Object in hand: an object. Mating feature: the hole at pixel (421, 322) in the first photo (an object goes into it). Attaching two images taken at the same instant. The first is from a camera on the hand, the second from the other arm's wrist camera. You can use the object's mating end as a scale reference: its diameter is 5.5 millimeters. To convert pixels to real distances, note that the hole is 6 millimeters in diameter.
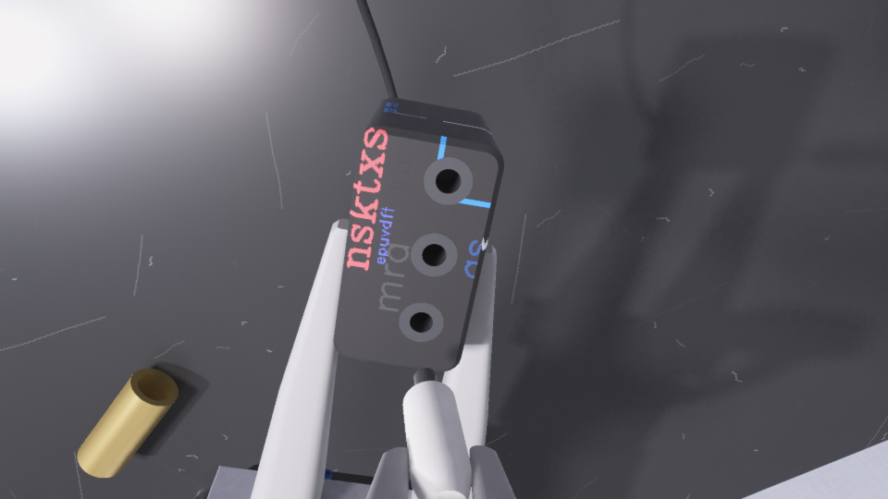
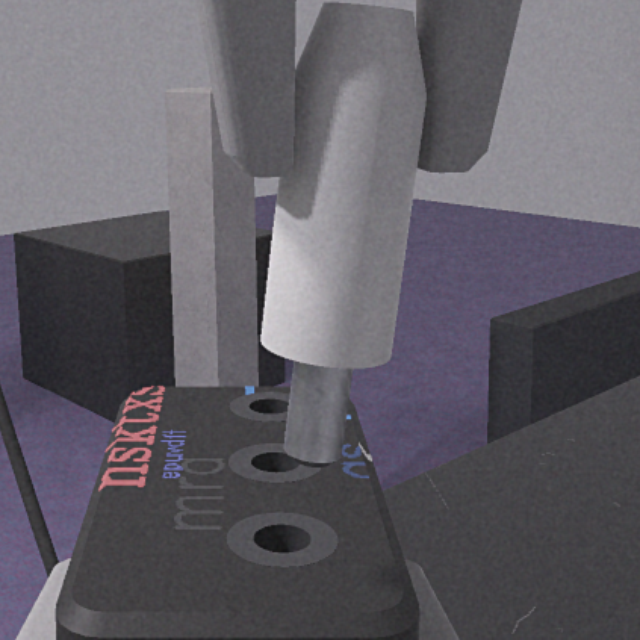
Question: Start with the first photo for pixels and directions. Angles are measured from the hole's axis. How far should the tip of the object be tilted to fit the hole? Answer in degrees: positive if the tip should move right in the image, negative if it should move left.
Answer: +6.0°
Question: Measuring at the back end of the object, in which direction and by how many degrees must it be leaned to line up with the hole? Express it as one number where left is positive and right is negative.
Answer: +6.0°
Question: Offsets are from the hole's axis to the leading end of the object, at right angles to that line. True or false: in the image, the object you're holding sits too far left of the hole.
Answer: False
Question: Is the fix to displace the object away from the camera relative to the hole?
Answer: No
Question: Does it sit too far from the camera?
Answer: Yes.
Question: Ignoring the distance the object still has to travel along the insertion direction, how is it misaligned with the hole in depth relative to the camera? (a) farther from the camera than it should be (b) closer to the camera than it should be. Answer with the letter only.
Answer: a
